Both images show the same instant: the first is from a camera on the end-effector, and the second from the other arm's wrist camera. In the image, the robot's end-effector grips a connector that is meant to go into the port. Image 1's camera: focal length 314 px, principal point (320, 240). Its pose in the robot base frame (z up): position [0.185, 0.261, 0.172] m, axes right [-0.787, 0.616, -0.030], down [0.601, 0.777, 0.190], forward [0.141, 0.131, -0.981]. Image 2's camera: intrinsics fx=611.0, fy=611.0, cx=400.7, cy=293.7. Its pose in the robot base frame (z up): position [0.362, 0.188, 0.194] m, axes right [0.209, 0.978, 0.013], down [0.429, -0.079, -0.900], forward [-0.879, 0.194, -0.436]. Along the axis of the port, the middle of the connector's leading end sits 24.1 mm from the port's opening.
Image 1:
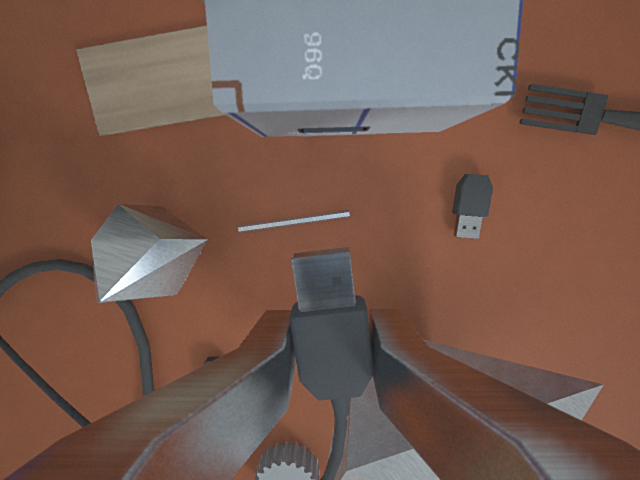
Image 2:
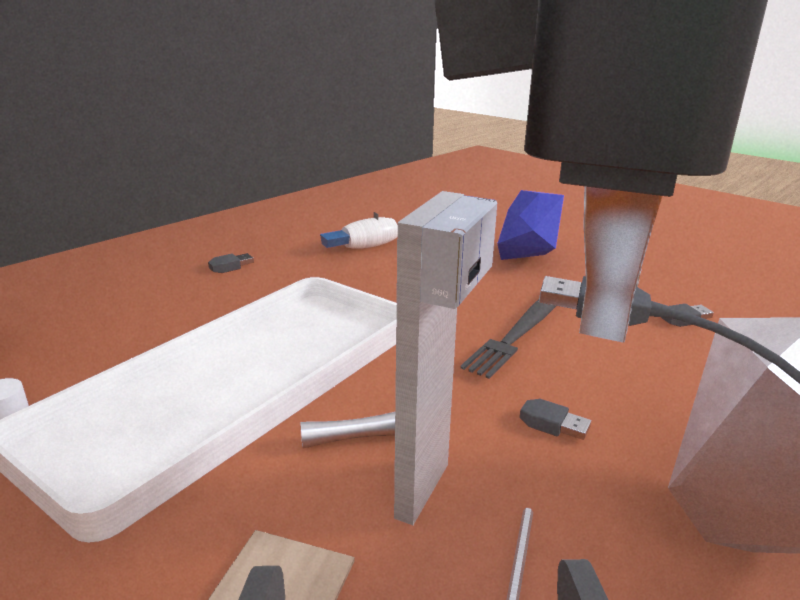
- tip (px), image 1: (320, 252)
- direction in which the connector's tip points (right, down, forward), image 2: [-0.95, -0.19, 0.27]
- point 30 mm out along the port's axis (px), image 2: (562, 287)
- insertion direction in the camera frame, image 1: [-0.02, -0.98, -0.19]
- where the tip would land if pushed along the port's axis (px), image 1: (317, 130)
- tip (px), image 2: (541, 288)
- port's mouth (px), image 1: (333, 129)

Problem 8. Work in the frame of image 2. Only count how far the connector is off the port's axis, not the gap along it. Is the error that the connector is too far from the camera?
No

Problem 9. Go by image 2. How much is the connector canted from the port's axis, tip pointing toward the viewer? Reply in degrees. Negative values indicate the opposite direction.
6.3

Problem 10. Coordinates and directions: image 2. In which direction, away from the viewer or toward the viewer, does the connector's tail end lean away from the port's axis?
away
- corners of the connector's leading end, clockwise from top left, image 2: (545, 275), (542, 287), (538, 302), (540, 290)
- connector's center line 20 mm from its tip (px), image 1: (332, 339)
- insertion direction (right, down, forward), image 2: [-0.91, -0.19, 0.37]

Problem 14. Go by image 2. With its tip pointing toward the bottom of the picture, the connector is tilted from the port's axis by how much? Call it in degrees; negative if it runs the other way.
0.5
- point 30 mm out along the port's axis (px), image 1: (335, 280)
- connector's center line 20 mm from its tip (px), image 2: (605, 300)
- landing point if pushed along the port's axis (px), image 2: (471, 275)
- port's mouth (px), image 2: (474, 270)

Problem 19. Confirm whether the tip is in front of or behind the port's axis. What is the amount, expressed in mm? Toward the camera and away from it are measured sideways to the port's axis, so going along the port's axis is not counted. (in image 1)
0.6 mm behind

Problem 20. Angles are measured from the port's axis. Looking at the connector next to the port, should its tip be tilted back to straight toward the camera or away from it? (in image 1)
Its tip should be tilted back away from the camera.

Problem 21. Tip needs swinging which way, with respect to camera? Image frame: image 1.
Away from the camera.
